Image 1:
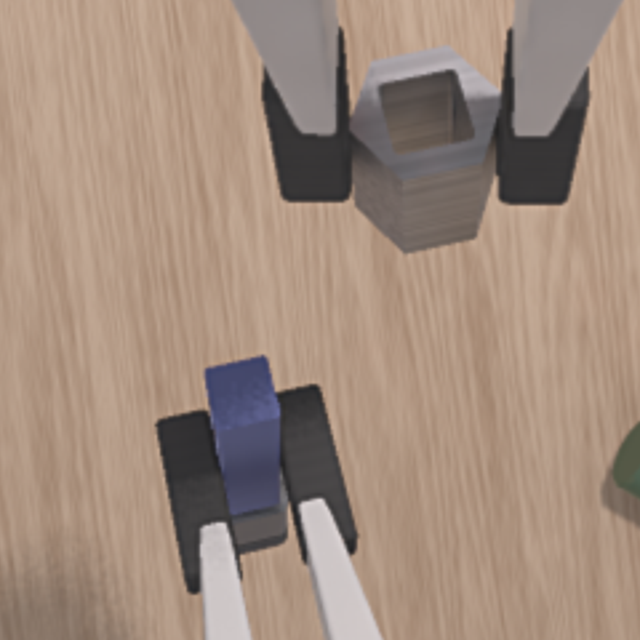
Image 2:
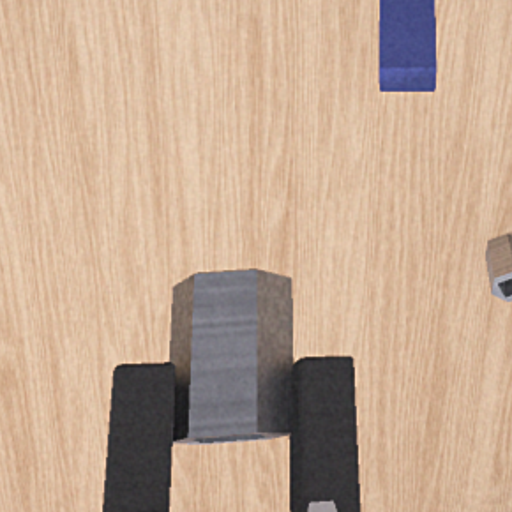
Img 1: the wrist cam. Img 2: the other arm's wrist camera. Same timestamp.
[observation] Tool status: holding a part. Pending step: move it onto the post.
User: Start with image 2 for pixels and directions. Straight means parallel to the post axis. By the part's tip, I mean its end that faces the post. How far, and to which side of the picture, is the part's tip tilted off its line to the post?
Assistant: 5° to the left
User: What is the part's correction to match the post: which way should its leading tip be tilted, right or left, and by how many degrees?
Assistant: Right, 5 degrees
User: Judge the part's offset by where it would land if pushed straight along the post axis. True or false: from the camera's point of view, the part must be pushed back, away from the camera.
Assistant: False
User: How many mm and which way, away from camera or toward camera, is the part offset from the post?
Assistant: 15.2 mm away from the camera.
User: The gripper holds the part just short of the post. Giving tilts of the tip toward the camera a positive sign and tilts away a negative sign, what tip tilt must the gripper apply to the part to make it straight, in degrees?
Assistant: -2°
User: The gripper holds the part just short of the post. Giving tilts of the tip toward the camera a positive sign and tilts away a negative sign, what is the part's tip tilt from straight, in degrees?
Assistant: +2°
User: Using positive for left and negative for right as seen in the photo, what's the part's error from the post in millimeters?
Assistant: +26.8 mm
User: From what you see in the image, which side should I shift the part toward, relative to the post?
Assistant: The right
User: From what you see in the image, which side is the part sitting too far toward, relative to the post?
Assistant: The left
